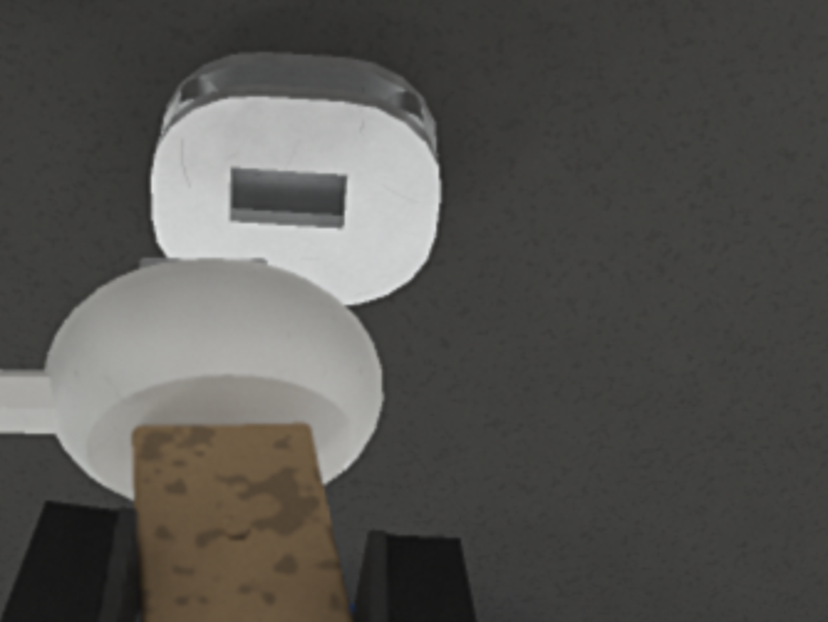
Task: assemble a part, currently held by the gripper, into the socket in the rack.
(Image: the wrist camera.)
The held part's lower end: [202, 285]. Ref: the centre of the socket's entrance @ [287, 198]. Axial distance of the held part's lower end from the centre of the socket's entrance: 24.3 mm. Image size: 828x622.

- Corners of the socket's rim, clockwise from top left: [230, 167], [348, 174], [343, 228], [229, 221]
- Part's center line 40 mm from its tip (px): [233, 544]
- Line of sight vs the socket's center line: 36.9 degrees
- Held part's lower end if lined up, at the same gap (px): [277, 321]
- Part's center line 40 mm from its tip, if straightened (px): [159, 561]
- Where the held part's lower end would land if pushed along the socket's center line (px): [221, 164]
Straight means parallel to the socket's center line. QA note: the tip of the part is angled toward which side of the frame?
Left
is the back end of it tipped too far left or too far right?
right
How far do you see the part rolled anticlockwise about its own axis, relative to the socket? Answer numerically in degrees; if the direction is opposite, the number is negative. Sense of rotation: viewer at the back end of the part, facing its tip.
-2.1
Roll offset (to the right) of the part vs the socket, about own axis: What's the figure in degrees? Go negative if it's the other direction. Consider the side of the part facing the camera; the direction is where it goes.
2.1
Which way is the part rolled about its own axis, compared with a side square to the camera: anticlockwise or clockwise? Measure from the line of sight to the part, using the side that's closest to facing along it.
Clockwise
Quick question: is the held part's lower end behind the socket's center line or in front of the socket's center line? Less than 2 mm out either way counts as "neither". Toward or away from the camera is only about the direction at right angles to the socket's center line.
In front
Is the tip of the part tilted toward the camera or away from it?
away
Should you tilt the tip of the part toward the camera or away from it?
toward
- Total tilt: 10.5 degrees
